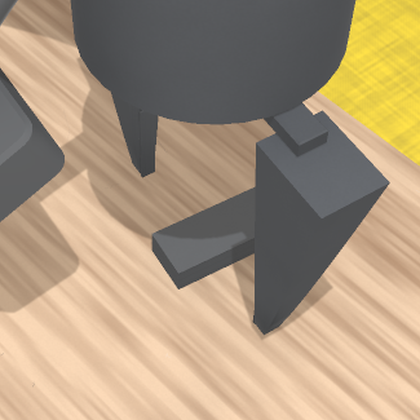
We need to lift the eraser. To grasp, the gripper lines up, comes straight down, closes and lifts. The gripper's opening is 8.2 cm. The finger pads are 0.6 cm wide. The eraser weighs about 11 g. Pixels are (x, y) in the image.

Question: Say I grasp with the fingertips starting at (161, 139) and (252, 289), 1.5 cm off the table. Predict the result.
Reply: The fingers miss it, and close on air.
